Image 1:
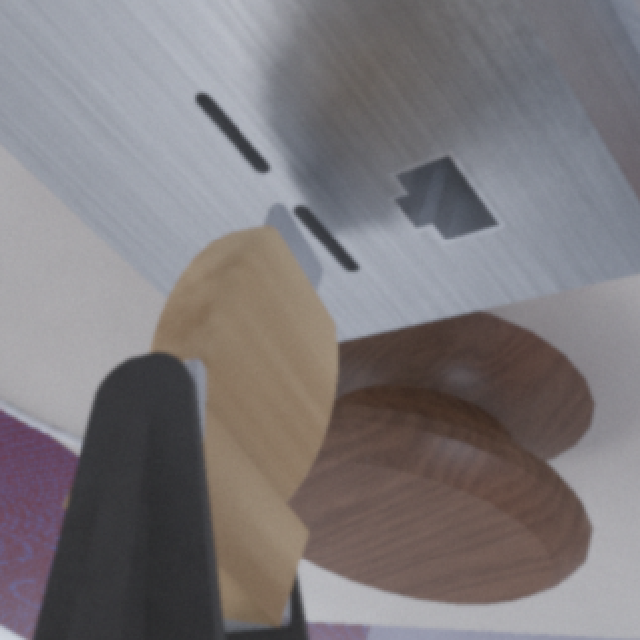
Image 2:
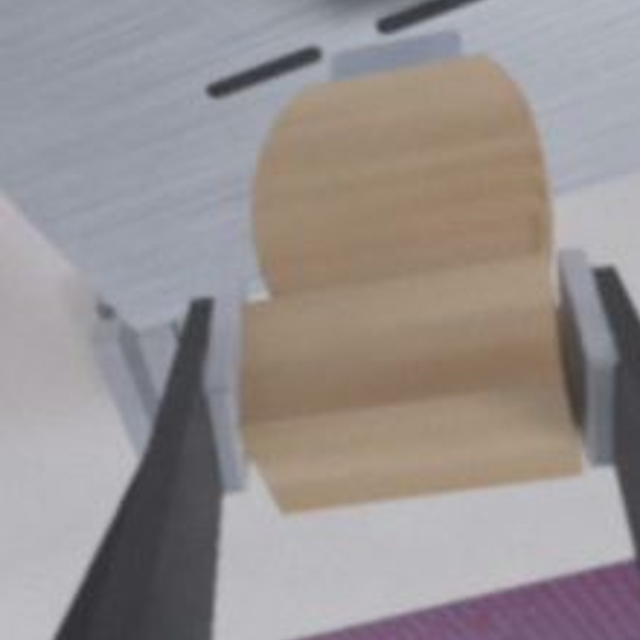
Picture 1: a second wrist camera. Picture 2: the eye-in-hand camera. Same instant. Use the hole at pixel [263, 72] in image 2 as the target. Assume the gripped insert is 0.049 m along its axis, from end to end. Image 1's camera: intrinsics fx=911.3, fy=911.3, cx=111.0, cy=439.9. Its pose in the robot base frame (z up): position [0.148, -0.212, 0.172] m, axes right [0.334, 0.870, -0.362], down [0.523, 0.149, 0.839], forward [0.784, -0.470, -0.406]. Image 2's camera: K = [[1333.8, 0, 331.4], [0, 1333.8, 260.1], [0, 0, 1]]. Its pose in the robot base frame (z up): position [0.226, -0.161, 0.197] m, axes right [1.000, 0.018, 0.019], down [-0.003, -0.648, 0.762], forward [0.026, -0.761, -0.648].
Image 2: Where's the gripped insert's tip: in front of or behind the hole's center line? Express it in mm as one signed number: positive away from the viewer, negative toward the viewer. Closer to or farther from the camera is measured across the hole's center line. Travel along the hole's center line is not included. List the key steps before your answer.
Image 2: tip at x=395, y=48, hole at x=263, y=72
Image 1: tip at x=298, y=239, hole at x=233, y=134
Let g be the gap along the axis, d the offset away from image 2's camera, and s the offset to the right in image 2
s ≈ 14.0 mm
In image 2 it looks -2.9 mm out along the axis: 0.66 g + 0.75 d - 0.05 s = -2.9
In image 1 it looks 13.3 mm across the axis (right is positive): -0.83 d + 0.55 s = 13.3
Solving: g = 4.3 mm, d = -6.7 mm
Answer: -6.7
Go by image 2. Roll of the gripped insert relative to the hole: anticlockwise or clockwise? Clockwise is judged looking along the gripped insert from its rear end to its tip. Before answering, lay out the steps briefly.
Across its tip, its midline runs from x=335, y=60 to x=457, y=35
Matched to the hole, that would run from x=339, y=68 to x=453, y=27
So it's rolled about 11° clockwise
Answer: Clockwise
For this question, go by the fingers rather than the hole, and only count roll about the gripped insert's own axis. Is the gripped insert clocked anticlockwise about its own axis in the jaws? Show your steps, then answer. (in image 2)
Across its tip, its midline runs from x=335, y=60 to x=457, y=35
Square in the fingers, that would run from x=333, y=52 to x=458, y=43
So it's rolled about 9° anticlockwise
Answer: Yes
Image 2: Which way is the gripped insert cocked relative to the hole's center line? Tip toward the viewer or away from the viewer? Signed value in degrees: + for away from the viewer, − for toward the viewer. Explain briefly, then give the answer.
If it were straight, the gripped insert would be seen about 41° from end-on
It's seen about 40° from end-on
Its rear end leans 41 - 40 = 1° toward the viewer, so its tip points away from the viewer
Answer: +1
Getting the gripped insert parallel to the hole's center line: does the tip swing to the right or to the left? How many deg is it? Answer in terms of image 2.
Left, 1°
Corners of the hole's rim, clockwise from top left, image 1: x=191, y=98, x=205, y=90, x=274, y=169, x=259, y=175
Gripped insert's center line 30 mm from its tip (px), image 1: x=227, y=426
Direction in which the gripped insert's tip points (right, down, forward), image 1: [0.36, -0.83, 0.43]
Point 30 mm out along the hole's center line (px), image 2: x=259, y=287
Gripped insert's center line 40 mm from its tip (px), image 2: x=408, y=363
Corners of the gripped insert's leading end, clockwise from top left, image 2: x=332, y=52, x=455, y=28, x=458, y=43, x=337, y=67
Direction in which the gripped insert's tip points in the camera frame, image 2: [0.00, -0.76, 0.65]
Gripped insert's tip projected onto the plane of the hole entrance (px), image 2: x=393, y=21
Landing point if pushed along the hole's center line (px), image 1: x=307, y=215
